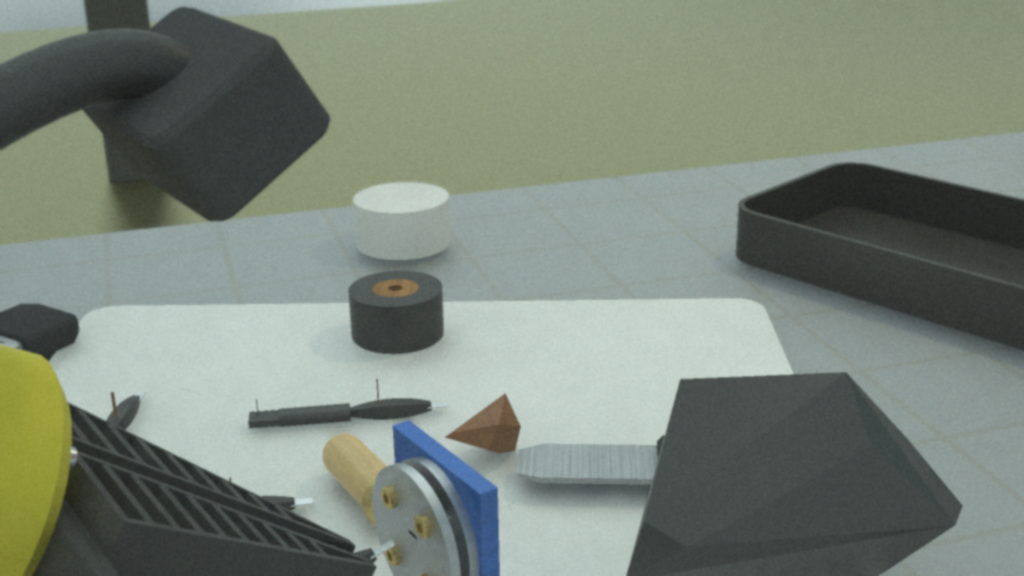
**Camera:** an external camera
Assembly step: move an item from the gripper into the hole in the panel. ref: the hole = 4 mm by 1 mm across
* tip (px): [393, 542]
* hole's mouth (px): [412, 534]
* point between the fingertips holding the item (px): [357, 563]
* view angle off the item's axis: 87 degrees
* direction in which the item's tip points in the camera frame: [0.86, -0.45, 0.23]
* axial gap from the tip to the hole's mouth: 5 mm
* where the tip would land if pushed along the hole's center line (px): [410, 536]

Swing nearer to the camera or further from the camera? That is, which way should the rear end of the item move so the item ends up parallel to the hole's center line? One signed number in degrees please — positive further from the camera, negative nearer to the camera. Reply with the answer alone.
-20

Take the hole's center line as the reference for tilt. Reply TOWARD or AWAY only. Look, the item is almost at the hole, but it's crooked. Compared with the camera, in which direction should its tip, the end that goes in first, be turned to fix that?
AWAY

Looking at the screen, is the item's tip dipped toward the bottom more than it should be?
No

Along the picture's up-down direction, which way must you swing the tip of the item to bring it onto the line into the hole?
Downward

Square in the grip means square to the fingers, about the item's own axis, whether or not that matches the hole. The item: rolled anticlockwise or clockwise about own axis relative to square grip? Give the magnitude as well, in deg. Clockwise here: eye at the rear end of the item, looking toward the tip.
Can't tell exactly from this view: somewhere between 7 degrees anticlockwise and 41 degrees anticlockwise. I'd look again from closer, or from another side.

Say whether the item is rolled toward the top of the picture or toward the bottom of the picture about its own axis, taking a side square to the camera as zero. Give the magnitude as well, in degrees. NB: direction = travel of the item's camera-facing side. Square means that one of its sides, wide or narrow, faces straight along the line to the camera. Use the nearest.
Unclear from this view: probably between 3 degrees up and 32 degrees down. I'd look again from closer, or from another side.

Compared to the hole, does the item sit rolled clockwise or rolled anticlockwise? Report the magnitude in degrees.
Can't tell exactly from this view: somewhere between 0 degrees and 34 degrees anticlockwise. I'd look again from closer, or from another side.

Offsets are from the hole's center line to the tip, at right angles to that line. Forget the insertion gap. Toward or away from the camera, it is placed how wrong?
Too far away from the camera

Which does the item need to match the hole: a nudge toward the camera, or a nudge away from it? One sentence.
It needs a nudge toward the camera.
